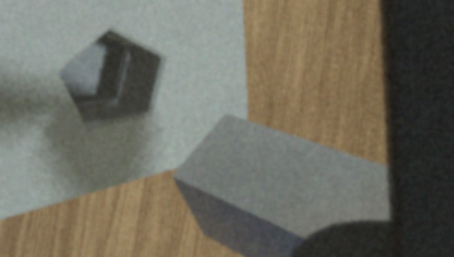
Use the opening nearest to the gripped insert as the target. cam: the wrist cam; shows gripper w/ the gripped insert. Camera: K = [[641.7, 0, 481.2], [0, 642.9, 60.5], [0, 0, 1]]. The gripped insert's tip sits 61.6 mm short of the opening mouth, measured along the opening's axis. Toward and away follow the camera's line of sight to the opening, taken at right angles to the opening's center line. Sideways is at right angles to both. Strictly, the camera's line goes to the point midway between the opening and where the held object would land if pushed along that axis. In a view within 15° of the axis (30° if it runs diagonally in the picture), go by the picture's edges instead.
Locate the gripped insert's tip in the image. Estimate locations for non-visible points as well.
(232, 173)
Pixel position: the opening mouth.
(115, 80)
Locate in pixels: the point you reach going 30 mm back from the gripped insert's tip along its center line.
(327, 212)
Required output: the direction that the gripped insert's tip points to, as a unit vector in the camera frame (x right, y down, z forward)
[-0.81, -0.14, 0.57]
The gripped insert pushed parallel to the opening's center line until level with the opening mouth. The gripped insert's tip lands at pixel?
(102, 111)
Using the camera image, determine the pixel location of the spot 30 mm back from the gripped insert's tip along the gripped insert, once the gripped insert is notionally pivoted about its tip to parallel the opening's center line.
(324, 216)
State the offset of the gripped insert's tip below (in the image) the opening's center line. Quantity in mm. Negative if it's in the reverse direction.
8.8
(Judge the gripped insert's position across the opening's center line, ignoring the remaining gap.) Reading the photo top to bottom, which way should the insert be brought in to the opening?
Toward the top
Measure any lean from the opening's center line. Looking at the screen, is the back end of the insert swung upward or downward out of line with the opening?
upward
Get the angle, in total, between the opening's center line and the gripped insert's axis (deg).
2 deg
